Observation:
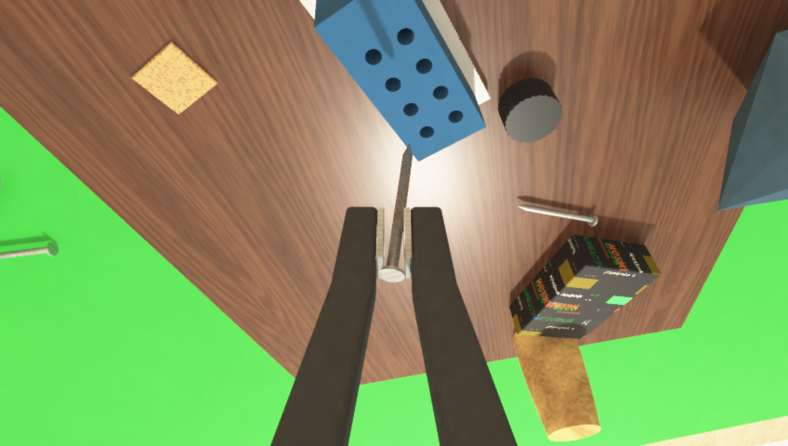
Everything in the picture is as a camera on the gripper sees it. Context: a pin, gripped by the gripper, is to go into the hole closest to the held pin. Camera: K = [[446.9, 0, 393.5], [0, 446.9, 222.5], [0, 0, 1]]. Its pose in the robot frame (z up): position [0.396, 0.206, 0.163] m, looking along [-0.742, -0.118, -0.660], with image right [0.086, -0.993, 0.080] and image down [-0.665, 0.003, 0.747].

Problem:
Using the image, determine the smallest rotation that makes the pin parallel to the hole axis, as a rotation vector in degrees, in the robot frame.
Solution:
[11, 8, 0]
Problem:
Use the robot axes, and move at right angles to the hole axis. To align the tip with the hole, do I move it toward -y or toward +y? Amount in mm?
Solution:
2.8 mm -y
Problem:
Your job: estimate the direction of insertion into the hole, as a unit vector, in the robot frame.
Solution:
[0.00, 0.00, -1.00]
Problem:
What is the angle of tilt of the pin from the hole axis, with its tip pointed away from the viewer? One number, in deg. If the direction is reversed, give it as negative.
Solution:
-4.9
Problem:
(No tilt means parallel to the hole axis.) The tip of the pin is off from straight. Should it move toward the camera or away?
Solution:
away
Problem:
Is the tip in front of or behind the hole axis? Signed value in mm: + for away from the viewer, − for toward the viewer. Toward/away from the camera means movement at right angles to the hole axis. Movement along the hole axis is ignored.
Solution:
-1.2
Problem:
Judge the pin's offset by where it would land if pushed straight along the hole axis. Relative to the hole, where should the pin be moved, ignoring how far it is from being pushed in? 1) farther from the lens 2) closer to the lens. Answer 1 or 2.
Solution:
1
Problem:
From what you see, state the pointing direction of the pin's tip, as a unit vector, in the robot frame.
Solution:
[0.13, -0.19, -0.97]
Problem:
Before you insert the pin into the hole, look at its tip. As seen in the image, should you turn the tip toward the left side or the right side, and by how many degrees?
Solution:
The left side, 12.4 degrees
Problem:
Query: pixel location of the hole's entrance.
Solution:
(410, 109)
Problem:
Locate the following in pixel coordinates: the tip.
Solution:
(409, 144)
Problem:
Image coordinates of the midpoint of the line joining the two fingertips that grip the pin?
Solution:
(393, 218)
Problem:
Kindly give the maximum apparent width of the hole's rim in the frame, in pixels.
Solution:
15
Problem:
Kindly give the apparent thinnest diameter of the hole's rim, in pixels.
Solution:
13
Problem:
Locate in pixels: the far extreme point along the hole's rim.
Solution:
(411, 116)
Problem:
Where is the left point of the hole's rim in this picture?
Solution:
(403, 111)
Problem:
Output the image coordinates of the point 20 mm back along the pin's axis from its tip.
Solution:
(402, 191)
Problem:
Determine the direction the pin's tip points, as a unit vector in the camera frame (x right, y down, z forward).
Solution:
[0.12, -0.82, 0.56]
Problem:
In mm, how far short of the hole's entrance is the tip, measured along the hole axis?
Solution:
20.6 mm
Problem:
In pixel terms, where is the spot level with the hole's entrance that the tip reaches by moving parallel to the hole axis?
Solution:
(403, 108)
